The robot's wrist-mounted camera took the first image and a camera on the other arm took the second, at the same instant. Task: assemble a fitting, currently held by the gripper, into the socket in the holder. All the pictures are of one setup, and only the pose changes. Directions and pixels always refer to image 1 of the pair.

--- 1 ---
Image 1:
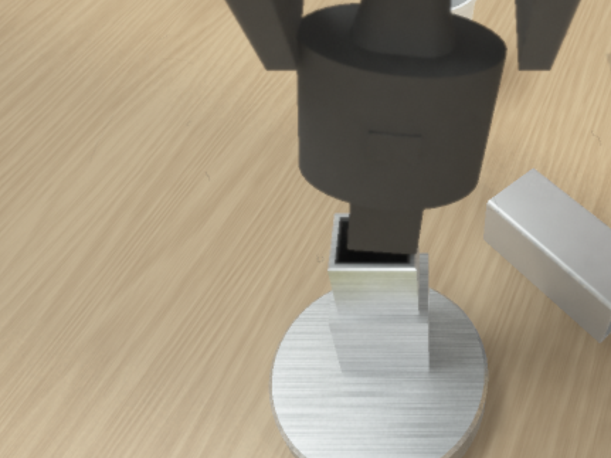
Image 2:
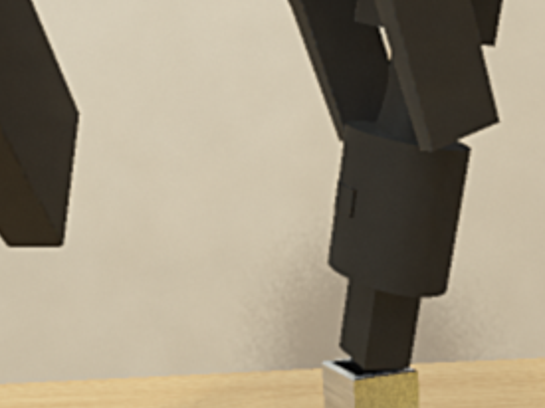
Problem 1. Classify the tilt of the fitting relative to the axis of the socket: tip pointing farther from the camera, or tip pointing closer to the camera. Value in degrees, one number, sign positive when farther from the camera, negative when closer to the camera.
-8
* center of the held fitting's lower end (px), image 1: [383, 234]
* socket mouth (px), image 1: [374, 240]

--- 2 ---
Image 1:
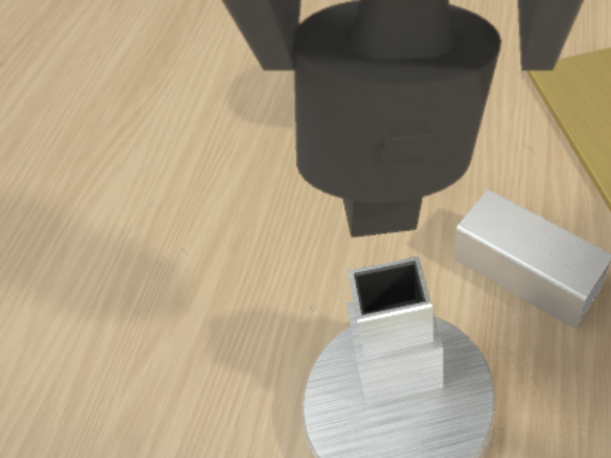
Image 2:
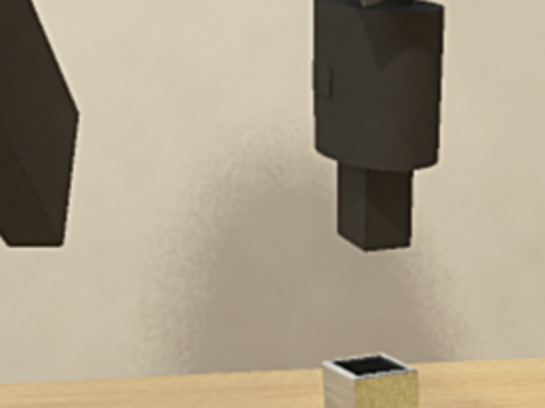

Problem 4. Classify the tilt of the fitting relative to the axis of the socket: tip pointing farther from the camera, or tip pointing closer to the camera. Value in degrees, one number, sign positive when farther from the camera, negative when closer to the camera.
-1
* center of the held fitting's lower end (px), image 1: [379, 215]
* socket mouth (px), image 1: [389, 287]

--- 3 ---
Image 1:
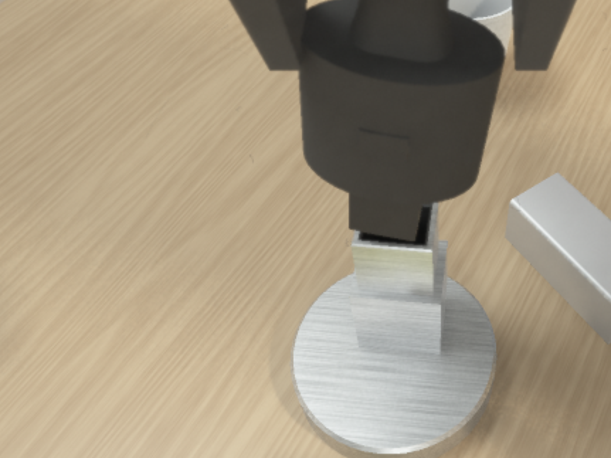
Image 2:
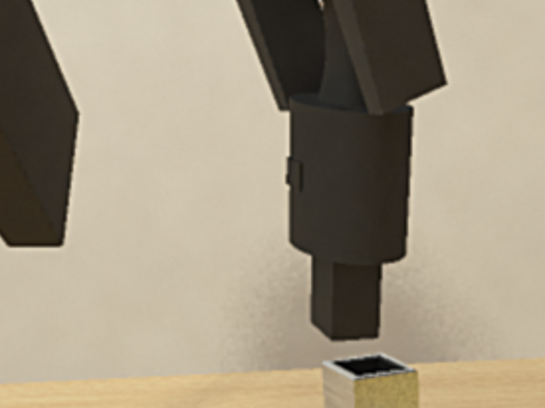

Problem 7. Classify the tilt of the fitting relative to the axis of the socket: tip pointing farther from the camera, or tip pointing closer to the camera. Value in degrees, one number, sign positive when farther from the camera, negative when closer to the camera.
-1
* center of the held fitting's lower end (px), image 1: [386, 217]
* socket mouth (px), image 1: [396, 221]
